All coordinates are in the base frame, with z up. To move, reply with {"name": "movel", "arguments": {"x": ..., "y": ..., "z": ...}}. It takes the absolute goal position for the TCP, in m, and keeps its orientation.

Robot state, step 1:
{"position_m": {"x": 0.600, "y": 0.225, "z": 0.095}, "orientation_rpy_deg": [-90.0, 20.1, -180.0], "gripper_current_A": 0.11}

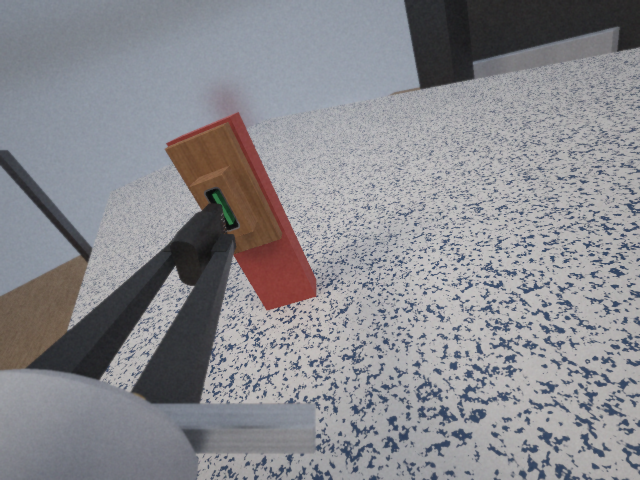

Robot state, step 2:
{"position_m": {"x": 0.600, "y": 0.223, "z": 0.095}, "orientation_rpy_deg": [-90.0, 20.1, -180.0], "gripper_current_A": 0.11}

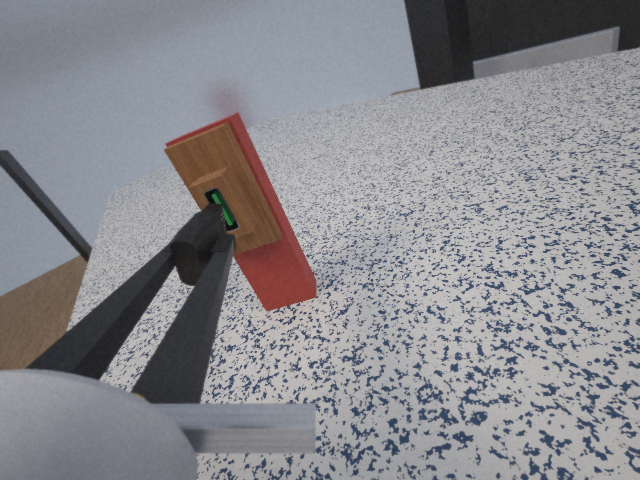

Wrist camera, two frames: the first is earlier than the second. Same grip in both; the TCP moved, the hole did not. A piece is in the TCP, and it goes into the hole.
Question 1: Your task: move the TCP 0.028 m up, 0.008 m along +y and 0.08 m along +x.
{"name": "movel", "arguments": {"x": 0.680, "y": 0.231, "z": 0.123}}
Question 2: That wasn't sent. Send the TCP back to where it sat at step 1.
{"name": "movel", "arguments": {"x": 0.600, "y": 0.225, "z": 0.095}}
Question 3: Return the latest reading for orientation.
[-90.0, 20.1, -180.0]
